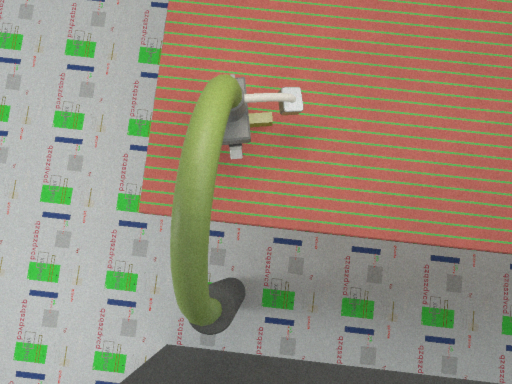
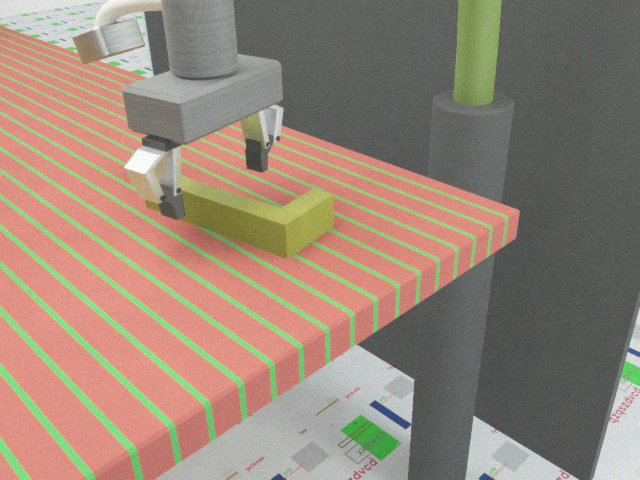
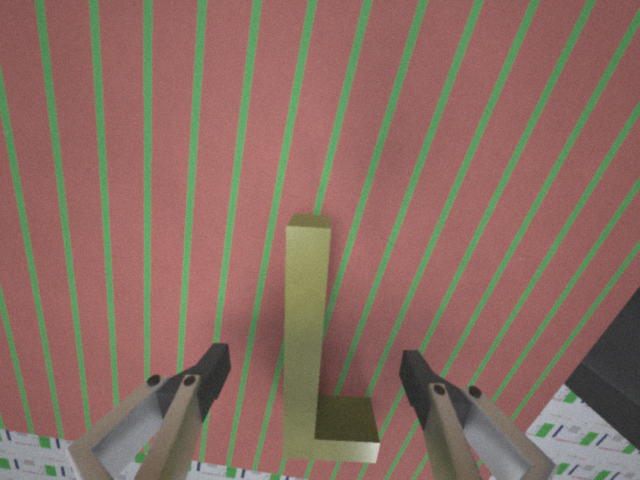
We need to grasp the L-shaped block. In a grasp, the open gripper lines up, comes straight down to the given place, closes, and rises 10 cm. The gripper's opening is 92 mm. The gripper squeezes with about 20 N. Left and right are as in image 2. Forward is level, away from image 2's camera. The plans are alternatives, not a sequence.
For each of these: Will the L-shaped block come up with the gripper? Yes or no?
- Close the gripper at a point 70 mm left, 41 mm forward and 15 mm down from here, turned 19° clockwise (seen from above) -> No
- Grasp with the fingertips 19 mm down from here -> Yes
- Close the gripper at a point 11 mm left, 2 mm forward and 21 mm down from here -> Yes
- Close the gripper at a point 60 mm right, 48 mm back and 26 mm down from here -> No
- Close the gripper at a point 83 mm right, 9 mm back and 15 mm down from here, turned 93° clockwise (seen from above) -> Yes
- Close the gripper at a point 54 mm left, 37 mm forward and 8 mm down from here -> Yes
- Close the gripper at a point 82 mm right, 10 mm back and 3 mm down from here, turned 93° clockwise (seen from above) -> Yes
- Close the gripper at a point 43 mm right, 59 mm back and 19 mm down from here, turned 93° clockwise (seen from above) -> No
